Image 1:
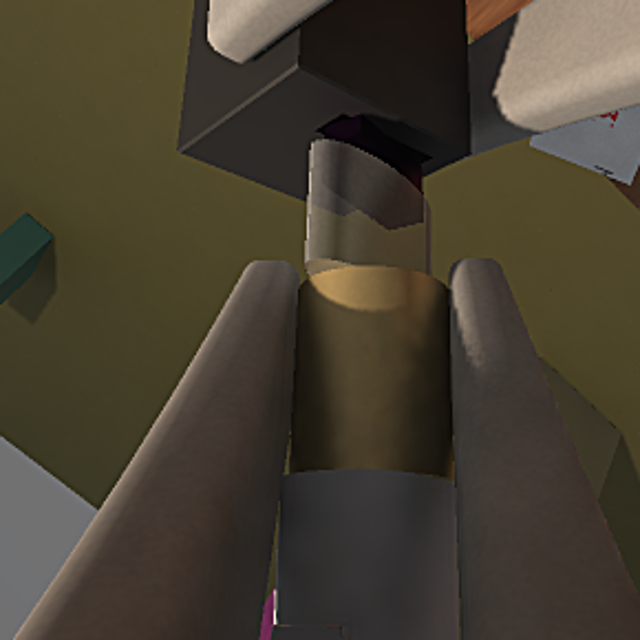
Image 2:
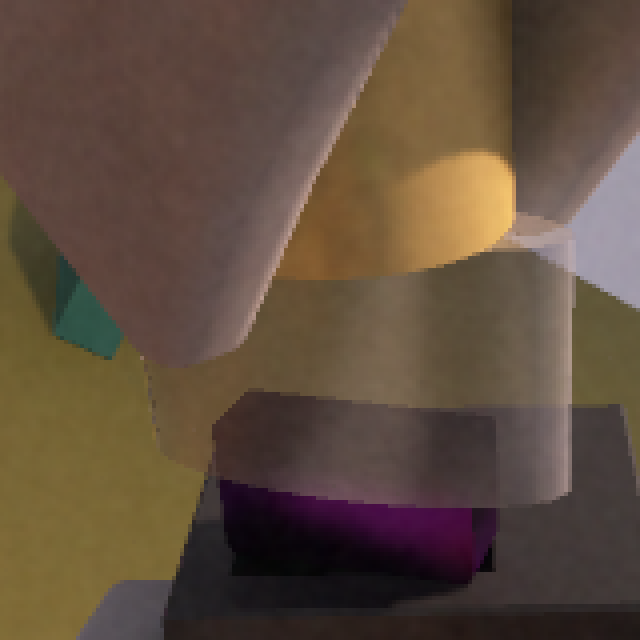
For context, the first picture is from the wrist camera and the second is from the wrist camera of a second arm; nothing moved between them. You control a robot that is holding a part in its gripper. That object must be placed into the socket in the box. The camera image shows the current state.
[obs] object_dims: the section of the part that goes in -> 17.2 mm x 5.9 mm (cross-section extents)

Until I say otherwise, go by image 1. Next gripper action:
Turn the part 16.0° counterclockwise, as seen from its tail end. Then push it straight in.

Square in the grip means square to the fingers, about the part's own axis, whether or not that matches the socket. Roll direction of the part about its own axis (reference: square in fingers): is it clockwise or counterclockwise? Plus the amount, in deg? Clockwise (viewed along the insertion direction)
Counterclockwise, 28.4°

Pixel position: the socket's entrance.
(375, 144)

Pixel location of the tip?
(376, 145)

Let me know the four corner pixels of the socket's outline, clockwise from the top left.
(314, 130), (343, 113), (433, 157), (404, 172)

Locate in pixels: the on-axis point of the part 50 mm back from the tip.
(371, 506)

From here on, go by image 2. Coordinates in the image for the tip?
(363, 547)

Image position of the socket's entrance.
(365, 549)

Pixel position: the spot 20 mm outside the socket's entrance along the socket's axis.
(345, 265)

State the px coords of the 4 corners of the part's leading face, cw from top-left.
(266, 512), (491, 542), (468, 585), (234, 553)

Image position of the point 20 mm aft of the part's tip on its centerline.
(343, 262)

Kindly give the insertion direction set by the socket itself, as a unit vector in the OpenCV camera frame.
[0.00, 0.83, 0.55]

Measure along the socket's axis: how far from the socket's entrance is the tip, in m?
0.000 m

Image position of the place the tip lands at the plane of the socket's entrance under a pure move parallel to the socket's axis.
(363, 549)

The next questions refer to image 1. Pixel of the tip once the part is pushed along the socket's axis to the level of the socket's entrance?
(376, 144)
